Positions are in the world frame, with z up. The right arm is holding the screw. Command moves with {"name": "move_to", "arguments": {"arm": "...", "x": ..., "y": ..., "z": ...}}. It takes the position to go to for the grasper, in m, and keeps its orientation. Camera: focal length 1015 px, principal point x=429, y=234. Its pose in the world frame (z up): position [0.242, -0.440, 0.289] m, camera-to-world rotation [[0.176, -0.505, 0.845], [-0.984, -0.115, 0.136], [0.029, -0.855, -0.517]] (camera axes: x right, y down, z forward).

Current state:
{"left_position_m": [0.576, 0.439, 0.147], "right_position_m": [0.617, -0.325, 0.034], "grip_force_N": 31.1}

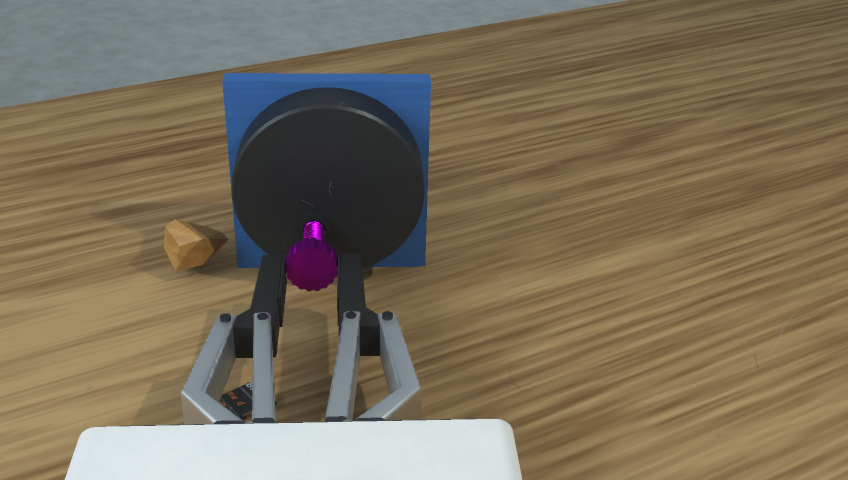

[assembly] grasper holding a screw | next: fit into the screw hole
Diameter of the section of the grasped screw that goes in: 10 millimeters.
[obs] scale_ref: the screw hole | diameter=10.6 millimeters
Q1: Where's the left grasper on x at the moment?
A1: 0.576 m
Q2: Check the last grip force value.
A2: 31.1 N
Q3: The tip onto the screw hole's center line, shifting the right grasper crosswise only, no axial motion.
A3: {"name": "move_to", "arguments": {"arm": "right", "x": 0.617, "y": -0.325, "z": 0.034}}
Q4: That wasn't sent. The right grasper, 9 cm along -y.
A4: {"name": "move_to", "arguments": {"arm": "right", "x": 0.617, "y": -0.415, "z": 0.034}}
